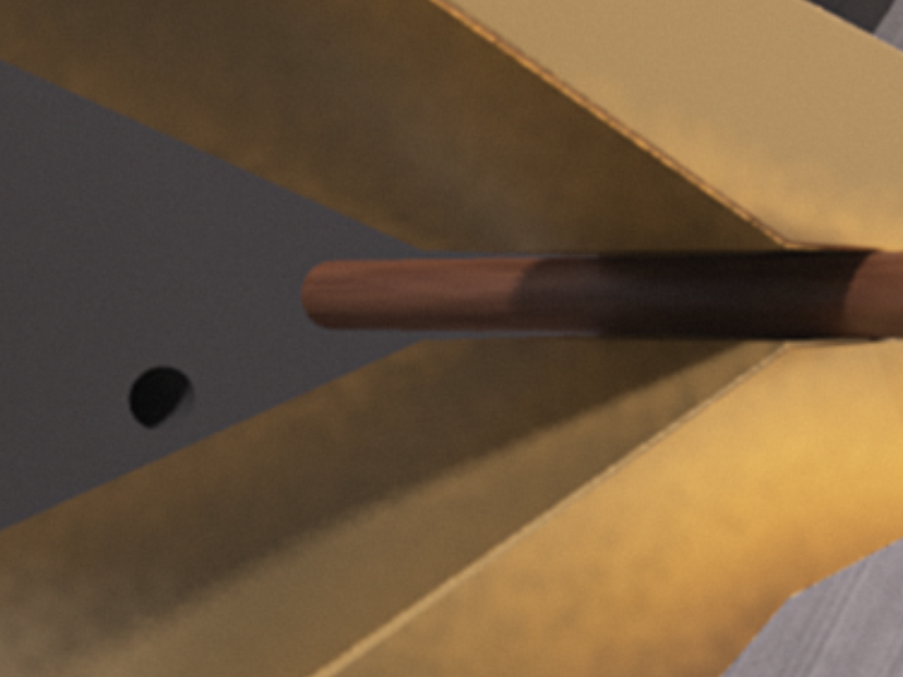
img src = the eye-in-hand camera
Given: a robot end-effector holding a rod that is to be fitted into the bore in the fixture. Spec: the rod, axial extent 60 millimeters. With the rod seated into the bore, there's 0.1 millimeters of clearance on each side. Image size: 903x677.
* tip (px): (333, 295)
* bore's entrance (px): (162, 398)
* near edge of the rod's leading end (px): (301, 293)
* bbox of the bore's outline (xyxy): [128, 366, 195, 431]
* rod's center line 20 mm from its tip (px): (546, 295)
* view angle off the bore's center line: 25°

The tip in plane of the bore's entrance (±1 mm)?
no
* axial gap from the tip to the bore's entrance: 21.6 mm
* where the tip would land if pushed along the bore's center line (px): (165, 295)
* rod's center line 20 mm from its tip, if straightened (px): (526, 294)

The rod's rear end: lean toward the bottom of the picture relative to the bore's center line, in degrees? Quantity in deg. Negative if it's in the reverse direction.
0

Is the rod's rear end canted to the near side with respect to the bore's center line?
no

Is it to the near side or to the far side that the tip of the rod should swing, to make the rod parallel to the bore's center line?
far side
